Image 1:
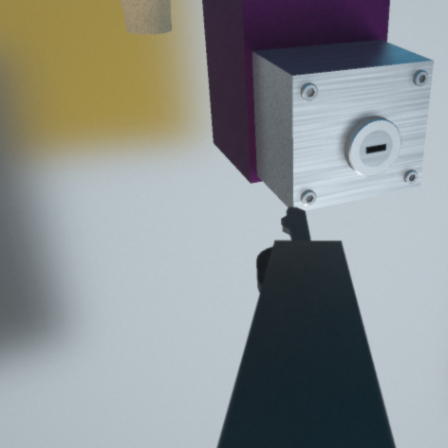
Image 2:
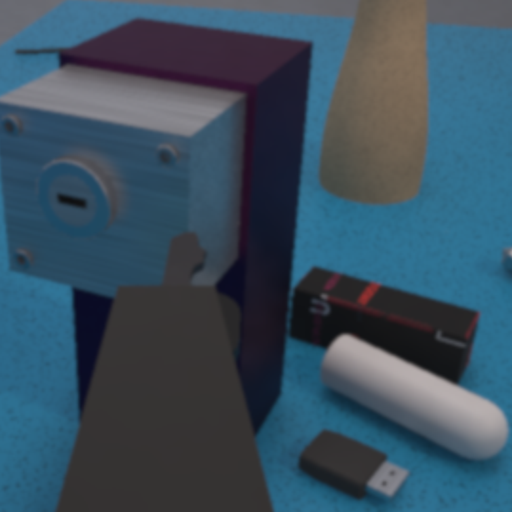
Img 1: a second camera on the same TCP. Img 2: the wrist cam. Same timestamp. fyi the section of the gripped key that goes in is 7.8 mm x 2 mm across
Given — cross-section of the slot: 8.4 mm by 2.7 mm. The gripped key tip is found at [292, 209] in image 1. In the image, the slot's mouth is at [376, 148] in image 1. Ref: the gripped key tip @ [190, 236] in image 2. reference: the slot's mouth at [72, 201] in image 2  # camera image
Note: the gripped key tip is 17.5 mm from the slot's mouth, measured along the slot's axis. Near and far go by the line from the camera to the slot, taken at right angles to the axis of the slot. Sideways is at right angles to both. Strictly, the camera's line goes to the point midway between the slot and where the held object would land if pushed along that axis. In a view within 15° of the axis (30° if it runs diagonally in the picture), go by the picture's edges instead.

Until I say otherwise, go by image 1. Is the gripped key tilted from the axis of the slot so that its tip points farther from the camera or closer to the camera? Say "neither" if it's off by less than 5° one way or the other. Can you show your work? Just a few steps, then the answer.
Tip at [292, 209]
10 mm back along its center line: [294, 224]
If it were straight, that would be at [305, 223]
The difference has a component of 7.0 px closer to the camera
At about 2.69 px/mm, that's 7.0 / 2.69 = 2.6 mm
Its tail end leans asin(2.6 / 10) = 15° that way, so its tip points farther from the camera
=> farther
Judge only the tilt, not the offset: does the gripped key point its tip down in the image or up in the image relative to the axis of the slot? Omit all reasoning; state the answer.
up
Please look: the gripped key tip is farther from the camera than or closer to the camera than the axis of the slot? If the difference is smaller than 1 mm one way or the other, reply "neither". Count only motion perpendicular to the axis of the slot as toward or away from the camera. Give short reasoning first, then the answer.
Image 1: tip at [292, 209], slot at [376, 148]
Image 2: tip at [190, 236], slot at [72, 201]
Let g be the gap along the axis, d the offset away from image 1's camera, and s the offset downward in image 1
s ≈ 33.2 mm
In image 1 it looks -11.3 mm out along the axis: 0.62 g + 0.78 d - 0.1 s = -11.3
In image 2 it looks 20.8 mm across the axis (down is positive): -1.0 d - 0.1 s = 20.8
Solving: g = 17.5 mm, d = -24.1 mm
=> closer
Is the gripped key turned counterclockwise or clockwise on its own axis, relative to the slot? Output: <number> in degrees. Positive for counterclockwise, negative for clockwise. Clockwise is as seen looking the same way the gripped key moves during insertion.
0
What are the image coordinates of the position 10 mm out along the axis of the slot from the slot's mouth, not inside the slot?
[391, 158]
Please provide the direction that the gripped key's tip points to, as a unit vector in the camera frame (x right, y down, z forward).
[-0.13, -0.49, 0.86]
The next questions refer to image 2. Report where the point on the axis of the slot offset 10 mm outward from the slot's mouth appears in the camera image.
[50, 216]
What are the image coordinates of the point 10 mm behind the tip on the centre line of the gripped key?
[186, 259]
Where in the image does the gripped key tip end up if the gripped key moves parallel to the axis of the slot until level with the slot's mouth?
[221, 205]
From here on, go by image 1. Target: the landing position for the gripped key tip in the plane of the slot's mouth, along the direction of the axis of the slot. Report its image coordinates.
[270, 187]
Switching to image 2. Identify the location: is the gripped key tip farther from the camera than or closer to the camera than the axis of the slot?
closer
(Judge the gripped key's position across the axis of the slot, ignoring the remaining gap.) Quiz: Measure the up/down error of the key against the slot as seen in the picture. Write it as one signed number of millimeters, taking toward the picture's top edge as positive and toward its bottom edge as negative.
-23.7 mm
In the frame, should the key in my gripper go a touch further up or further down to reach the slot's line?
up
